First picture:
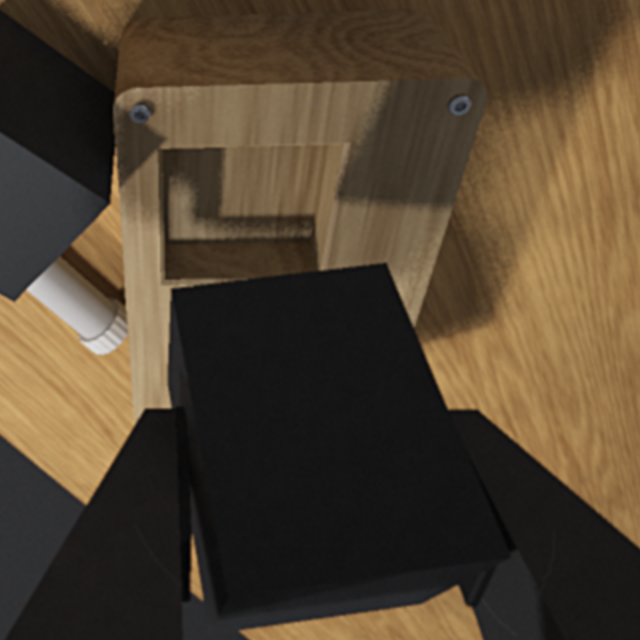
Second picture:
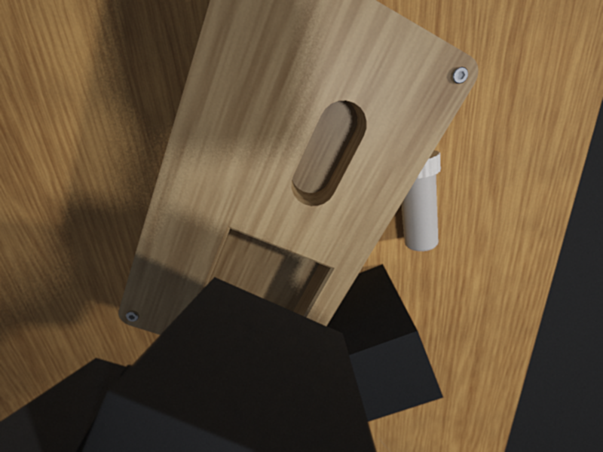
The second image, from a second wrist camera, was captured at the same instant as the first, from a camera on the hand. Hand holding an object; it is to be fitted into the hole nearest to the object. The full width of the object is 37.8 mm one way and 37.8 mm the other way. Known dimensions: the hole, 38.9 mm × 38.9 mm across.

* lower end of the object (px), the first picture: (264, 328)
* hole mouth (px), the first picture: (247, 220)
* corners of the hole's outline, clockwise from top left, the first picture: (162, 151), (345, 146), (320, 280), (164, 282)
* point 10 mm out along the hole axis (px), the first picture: (251, 248)
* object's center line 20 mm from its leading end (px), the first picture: (291, 427)
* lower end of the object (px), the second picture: (251, 365)
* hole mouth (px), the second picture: (261, 292)
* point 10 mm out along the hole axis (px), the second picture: (258, 309)
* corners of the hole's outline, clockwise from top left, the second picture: (229, 229), (331, 269), (287, 345), (194, 314)
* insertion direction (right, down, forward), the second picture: [-0.03, -0.40, 0.92]
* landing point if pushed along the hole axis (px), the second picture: (261, 292)
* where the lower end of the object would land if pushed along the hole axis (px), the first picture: (246, 220)

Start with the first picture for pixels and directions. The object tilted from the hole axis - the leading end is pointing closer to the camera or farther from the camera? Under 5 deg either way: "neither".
closer

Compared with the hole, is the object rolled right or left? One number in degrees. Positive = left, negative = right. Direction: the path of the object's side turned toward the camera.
-0.3

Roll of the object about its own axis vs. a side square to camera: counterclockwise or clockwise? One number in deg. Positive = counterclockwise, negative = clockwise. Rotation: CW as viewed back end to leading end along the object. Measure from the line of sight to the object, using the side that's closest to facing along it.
-14.7

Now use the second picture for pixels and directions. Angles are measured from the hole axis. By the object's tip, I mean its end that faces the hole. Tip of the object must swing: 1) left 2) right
1

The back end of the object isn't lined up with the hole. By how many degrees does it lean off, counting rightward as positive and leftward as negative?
-4.0°
